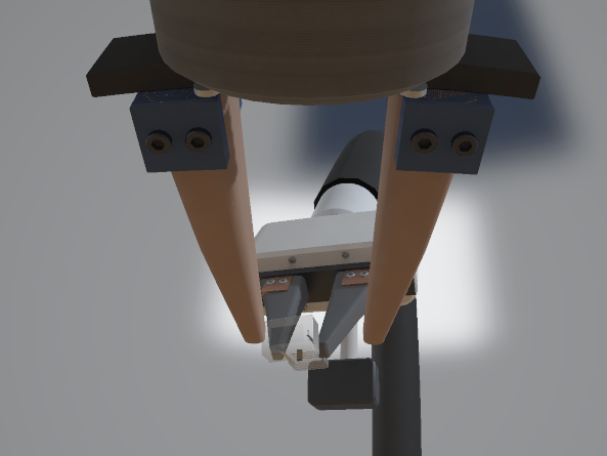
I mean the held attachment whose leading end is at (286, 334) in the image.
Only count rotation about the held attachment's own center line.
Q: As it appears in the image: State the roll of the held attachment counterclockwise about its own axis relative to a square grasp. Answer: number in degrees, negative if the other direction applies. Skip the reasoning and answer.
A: 4
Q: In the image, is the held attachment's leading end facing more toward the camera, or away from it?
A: toward
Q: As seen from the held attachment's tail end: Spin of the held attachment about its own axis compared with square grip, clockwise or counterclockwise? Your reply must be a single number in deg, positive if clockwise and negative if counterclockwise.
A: 4
